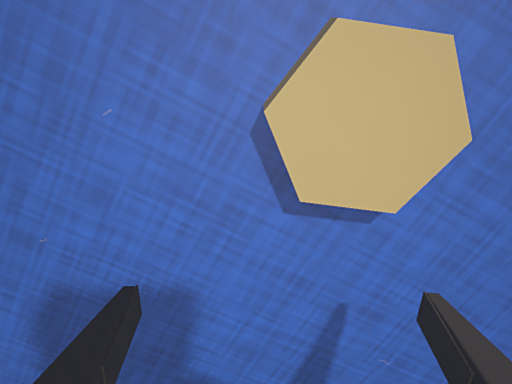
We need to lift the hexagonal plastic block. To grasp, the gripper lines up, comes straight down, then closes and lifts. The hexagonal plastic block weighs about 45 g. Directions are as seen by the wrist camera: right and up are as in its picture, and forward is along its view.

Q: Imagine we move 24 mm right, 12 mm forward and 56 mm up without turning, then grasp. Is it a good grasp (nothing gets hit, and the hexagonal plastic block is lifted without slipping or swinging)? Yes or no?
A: Yes
